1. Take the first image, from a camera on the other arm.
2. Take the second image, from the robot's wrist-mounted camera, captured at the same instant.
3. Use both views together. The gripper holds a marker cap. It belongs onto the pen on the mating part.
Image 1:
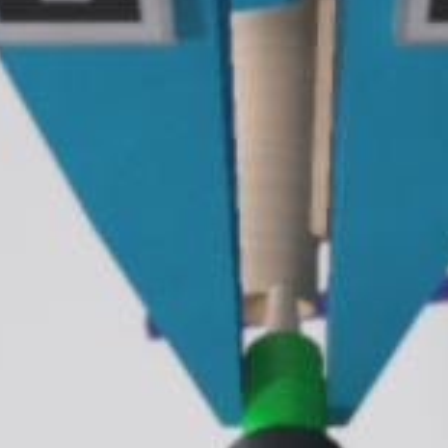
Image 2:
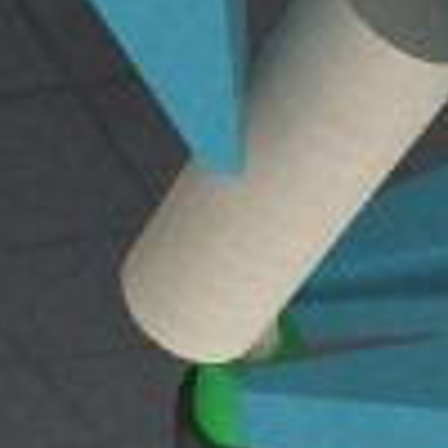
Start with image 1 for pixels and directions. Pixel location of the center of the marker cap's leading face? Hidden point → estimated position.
[265, 308]
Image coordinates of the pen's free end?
[283, 292]
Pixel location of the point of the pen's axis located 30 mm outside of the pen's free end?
[281, 129]
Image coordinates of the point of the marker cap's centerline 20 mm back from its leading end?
[270, 173]
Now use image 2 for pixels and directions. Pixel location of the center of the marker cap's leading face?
[191, 299]
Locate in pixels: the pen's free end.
[259, 289]
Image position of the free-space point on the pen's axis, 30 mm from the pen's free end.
[281, 119]
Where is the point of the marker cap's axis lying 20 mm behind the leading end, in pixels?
[273, 185]
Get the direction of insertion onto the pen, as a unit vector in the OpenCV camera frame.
[-0.12, 0.35, 0.93]
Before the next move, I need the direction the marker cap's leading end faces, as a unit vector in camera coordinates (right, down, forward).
[-0.47, 0.40, 0.79]
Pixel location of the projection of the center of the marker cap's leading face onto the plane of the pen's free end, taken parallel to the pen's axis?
[190, 315]
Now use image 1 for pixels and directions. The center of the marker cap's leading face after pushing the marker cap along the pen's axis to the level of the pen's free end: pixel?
[265, 327]
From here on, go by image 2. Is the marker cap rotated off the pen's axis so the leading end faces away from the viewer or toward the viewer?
toward
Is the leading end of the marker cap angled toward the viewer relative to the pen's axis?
yes
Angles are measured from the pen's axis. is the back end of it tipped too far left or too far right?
right
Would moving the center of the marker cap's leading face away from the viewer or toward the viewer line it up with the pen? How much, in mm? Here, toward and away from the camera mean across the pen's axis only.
away, 4 mm
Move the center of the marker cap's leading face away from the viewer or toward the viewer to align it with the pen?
away
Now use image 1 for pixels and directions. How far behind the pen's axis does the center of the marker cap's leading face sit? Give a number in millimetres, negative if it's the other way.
8
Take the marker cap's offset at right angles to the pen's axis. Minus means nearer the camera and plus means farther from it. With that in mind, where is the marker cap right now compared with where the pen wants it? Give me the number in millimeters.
+8 mm
